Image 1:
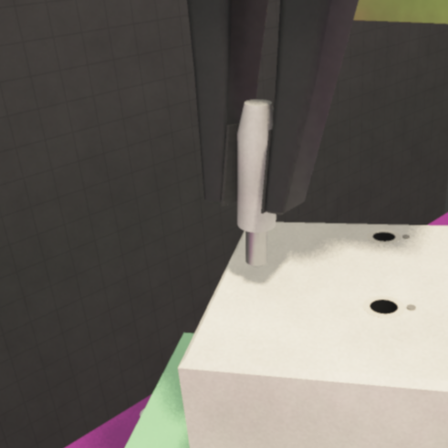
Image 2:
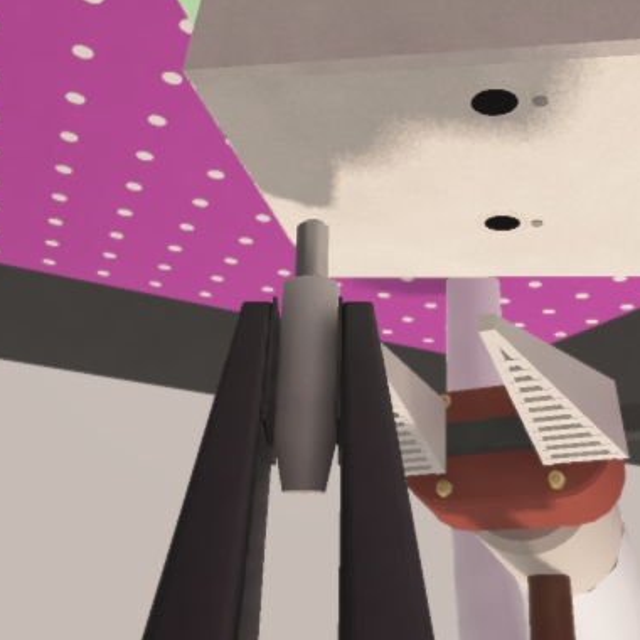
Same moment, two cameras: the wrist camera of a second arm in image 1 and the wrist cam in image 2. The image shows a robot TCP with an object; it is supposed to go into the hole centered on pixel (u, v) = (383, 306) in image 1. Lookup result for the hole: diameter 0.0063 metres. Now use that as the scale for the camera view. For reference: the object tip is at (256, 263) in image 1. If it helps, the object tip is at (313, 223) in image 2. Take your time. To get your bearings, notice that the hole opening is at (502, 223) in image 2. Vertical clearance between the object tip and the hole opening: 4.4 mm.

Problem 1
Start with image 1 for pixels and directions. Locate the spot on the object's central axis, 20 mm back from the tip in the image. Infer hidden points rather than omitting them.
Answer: (257, 189)

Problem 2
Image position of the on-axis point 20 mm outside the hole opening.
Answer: (387, 227)

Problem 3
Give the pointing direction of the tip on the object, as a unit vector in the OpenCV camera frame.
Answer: [0.01, 0.88, 0.47]

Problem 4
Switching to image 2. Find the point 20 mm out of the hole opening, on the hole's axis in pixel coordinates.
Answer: (507, 337)

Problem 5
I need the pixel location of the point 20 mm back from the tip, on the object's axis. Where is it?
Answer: (309, 342)

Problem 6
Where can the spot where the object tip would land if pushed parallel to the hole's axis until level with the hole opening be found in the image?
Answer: (315, 200)

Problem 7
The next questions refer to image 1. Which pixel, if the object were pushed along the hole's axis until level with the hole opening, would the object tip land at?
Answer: (257, 278)

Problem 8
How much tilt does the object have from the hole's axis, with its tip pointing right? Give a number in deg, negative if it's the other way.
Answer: -4

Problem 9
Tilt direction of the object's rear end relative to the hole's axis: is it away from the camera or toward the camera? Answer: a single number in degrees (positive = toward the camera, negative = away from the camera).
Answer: 1

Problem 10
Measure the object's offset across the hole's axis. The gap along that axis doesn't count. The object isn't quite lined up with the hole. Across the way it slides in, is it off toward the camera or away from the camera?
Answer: away

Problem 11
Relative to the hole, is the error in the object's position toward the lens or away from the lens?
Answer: Away from the lens
